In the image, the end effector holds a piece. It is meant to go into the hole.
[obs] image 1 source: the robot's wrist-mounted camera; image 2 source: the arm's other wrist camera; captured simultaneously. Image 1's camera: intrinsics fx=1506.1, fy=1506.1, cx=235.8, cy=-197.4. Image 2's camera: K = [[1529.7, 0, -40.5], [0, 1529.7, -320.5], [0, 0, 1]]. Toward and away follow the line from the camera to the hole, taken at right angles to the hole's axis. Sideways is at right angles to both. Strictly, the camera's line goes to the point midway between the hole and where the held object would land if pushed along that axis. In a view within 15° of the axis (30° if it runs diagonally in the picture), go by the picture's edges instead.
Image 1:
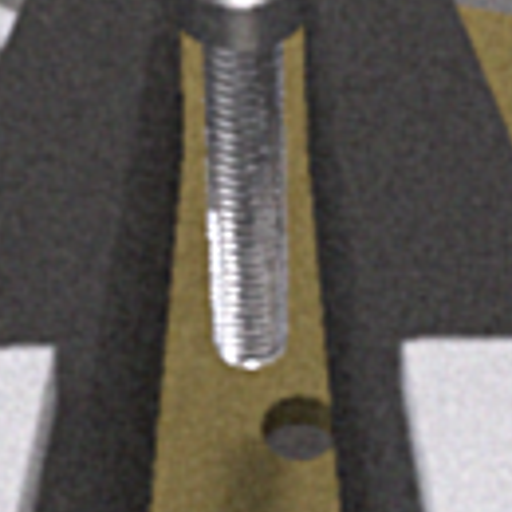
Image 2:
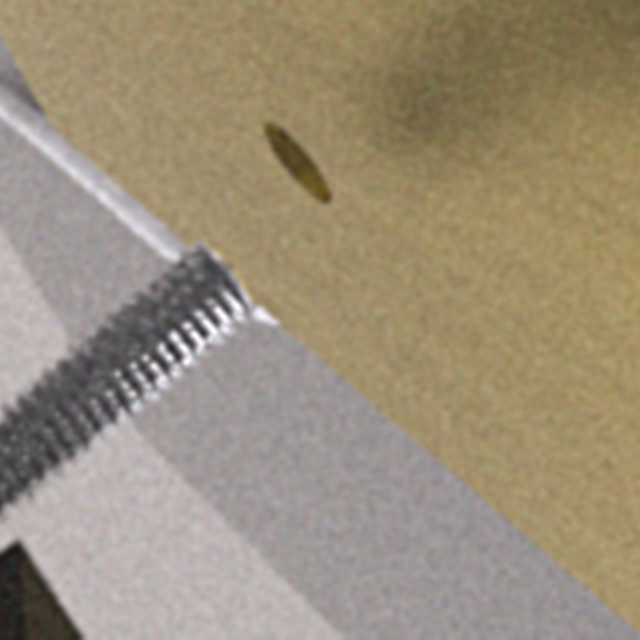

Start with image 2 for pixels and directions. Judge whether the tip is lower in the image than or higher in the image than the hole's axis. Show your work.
Tip at (227, 274), hole at (296, 162)
Gap along the axis ≈ 7.4 mm
Pushed straight in, it lands at (311, 204)
Its miss has a component of 41.5 px toward the bottom of the picture
Scale that way ≈ 16.22 px/mm
Offset = 41.5 / 16.22 = 2.6 mm
=> Lower
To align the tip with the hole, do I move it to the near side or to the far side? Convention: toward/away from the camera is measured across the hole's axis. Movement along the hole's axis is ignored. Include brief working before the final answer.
Image 2: tip at (227, 274), hole at (296, 162)
Image 1: tip at (251, 339), hole at (299, 427)
Let g be the gap along the axis, d the offset away from image 2's camera, and s the offset downward in image 2
s ≈ 2.6 mm
In image 2 it looks 8.2 mm out along the axis: 0.96 g + 0.28 d = 8.2
In image 1 it looks 6.4 mm out along the axis: 0.63 g + 0.71 d - 0.32 s = 6.4
Solving: g = 7.5 mm, d = 3.5 mm
=> Near side
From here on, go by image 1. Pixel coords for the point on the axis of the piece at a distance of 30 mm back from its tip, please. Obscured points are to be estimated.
(242, 38)
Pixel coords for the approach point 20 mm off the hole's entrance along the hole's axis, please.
(298, 244)
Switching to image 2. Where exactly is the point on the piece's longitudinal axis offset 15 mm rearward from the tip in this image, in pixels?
(48, 425)
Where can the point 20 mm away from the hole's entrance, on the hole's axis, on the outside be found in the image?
(57, 360)
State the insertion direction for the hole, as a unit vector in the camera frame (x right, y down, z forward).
[0.80, -0.52, 0.29]
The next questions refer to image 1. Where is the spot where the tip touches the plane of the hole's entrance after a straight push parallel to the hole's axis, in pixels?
(253, 404)
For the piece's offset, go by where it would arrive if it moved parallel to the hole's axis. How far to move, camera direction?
2.3 mm toward the camera.
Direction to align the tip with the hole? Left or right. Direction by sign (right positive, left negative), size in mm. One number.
3.8
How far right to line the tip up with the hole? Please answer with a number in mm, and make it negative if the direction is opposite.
3.8
